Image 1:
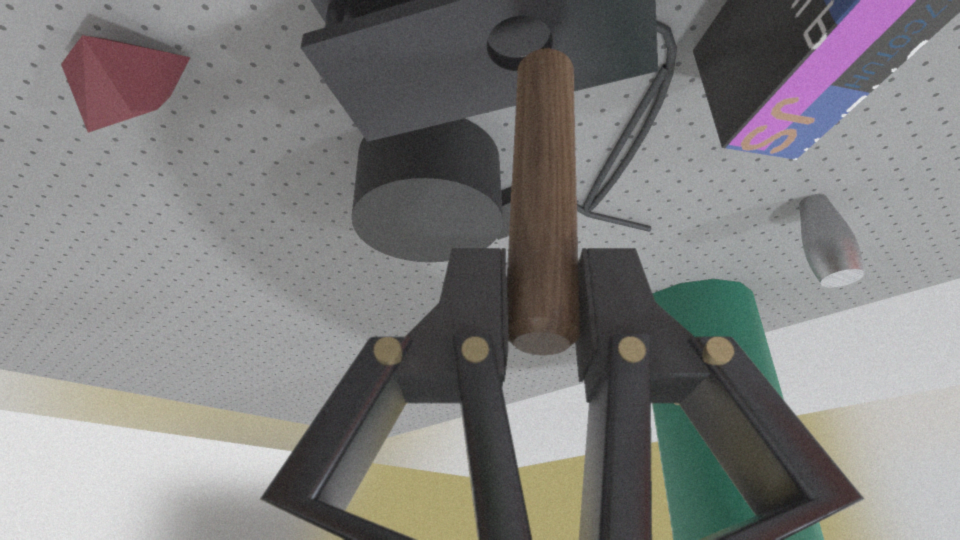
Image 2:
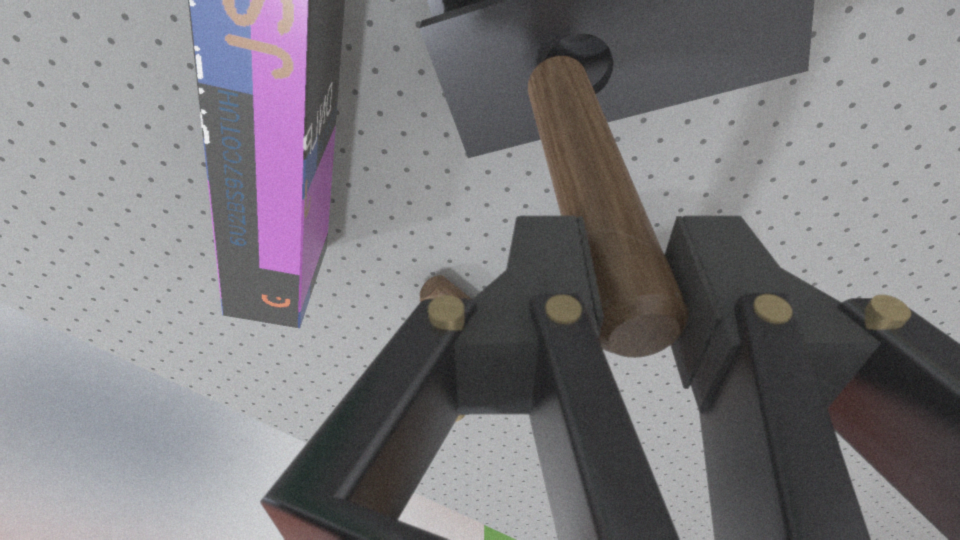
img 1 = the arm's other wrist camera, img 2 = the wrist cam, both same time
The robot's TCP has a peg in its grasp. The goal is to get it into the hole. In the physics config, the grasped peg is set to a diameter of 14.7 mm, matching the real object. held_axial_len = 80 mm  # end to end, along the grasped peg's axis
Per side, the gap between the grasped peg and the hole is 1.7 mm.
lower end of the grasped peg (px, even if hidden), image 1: (545, 67)
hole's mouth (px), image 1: (519, 44)
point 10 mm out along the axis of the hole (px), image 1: (521, 70)
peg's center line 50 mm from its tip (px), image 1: (543, 217)
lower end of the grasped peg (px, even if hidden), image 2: (556, 81)
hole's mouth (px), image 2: (578, 68)
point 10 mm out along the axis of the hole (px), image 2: (582, 85)
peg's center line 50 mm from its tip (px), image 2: (599, 208)
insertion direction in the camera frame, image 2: [0.02, -0.68, 0.73]
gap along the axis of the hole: 8 mm
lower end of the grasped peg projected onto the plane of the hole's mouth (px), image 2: (553, 66)
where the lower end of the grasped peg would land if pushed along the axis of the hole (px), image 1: (543, 45)
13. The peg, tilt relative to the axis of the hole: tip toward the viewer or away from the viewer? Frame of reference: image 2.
toward
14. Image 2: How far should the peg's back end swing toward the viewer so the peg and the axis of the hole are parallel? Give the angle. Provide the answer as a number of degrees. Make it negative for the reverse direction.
4.0
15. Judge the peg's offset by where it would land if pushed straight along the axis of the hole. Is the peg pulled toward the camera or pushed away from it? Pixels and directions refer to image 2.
pulled
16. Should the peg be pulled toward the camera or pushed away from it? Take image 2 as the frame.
pushed
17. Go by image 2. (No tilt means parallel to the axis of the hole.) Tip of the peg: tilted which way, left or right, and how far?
4.4° to the left
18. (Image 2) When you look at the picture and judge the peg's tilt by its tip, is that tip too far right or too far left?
The tip is too far left.
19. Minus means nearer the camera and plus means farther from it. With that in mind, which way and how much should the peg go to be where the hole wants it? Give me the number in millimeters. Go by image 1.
-2 mm
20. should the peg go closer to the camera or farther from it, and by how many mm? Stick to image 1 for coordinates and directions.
closer to the camera, 2 mm
